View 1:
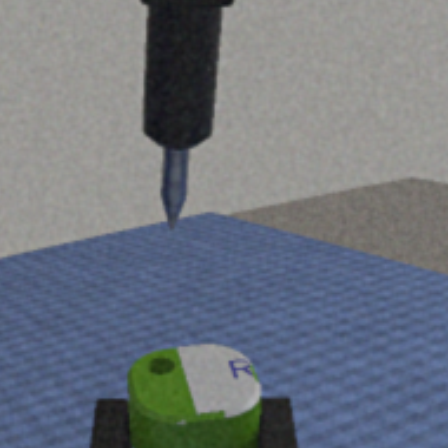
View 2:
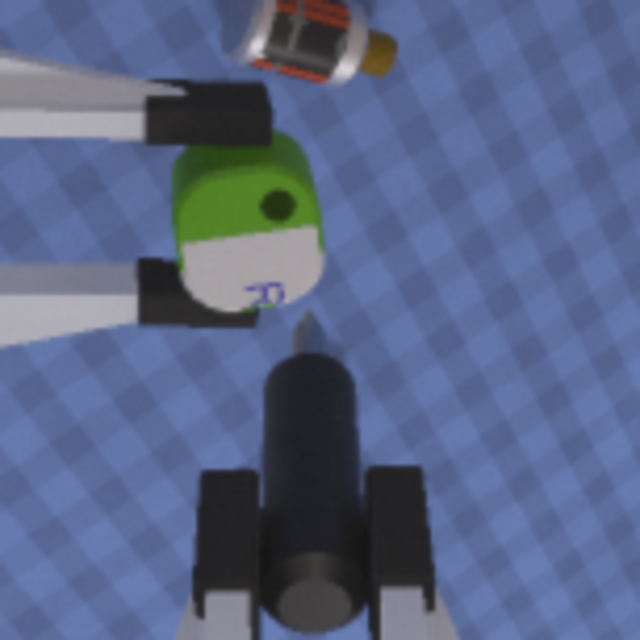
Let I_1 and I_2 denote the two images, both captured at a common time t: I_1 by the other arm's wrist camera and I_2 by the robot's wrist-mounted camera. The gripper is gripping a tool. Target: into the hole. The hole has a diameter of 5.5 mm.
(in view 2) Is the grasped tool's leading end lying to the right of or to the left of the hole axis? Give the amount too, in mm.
Right, 1.4 mm
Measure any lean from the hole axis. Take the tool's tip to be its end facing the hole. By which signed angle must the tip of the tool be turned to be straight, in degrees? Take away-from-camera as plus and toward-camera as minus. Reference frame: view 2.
+2°
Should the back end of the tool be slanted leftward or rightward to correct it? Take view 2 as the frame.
It should be slanted rightward.
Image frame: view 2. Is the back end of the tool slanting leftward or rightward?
It slants leftward.
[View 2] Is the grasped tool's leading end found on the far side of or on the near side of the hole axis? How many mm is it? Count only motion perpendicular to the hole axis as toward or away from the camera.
Far side, 2.9 mm
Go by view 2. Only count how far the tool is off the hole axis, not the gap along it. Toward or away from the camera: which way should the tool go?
Toward the camera
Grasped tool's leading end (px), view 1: x=171, y=229
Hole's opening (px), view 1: x=160, y=365
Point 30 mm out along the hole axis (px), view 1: x=157, y=228
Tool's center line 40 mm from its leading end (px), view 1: x=184, y=15
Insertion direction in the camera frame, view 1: [-0.04, 0.83, 0.56]
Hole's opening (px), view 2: x=278, y=206
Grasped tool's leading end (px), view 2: x=308, y=310
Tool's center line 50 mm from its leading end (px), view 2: x=313, y=542
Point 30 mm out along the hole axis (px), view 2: x=295, y=298
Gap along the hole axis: 28.7 mm
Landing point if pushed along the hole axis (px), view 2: x=290, y=220
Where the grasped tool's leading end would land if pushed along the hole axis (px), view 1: x=173, y=359
